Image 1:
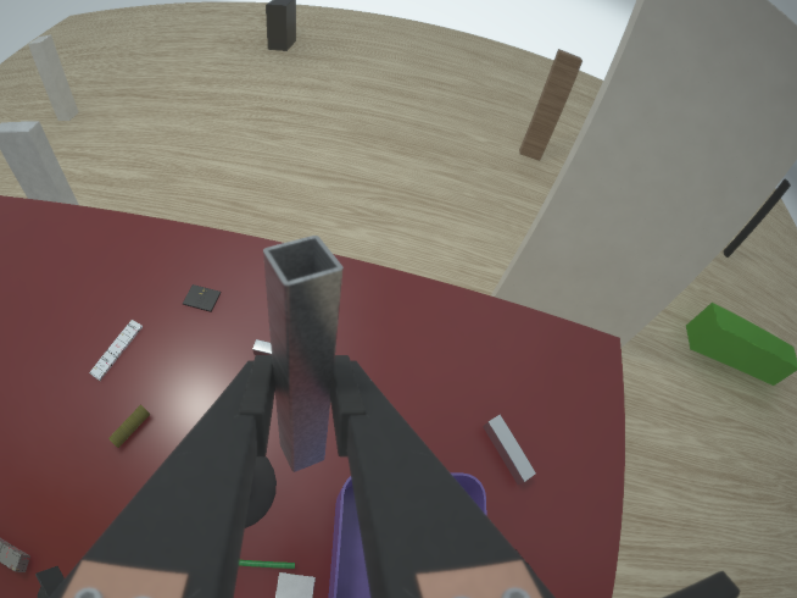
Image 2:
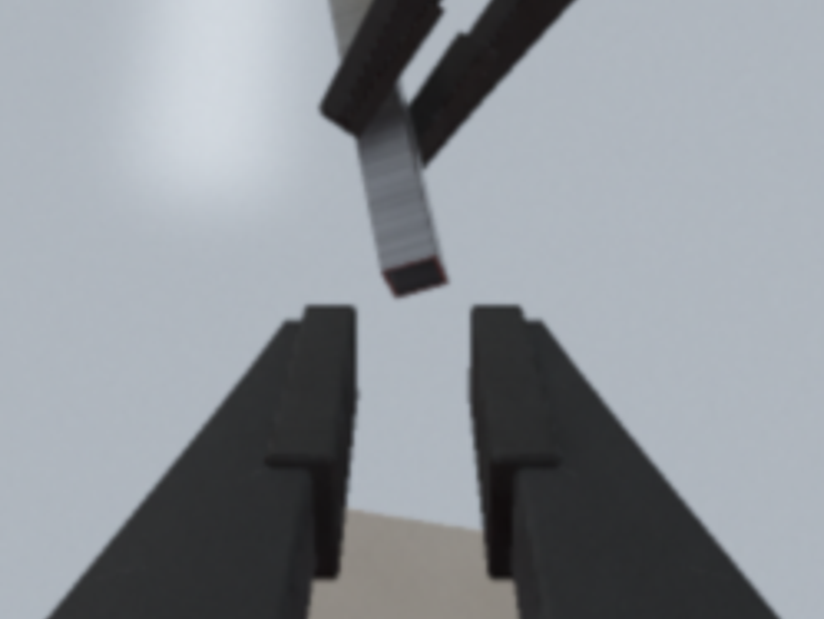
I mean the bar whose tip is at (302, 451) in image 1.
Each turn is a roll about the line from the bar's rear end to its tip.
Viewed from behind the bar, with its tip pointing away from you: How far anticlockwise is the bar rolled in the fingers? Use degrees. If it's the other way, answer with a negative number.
23.7
